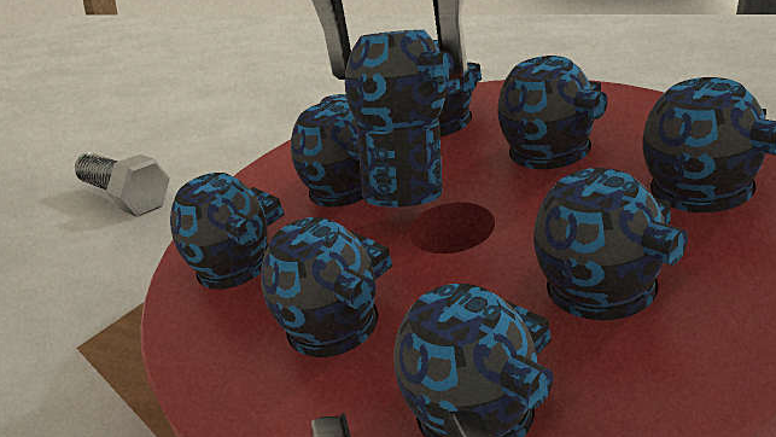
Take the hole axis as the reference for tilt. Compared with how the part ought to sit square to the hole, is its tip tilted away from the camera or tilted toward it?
Toward it
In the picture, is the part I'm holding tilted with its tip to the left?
Yes
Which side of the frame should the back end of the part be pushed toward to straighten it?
Left
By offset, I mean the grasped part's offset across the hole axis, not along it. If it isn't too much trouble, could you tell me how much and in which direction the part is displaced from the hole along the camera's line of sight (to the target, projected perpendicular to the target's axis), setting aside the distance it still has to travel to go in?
8 mm away from the camera
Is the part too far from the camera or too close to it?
Too far from the camera, by 8 mm.
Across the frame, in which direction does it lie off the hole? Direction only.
left
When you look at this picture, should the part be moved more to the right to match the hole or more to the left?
right
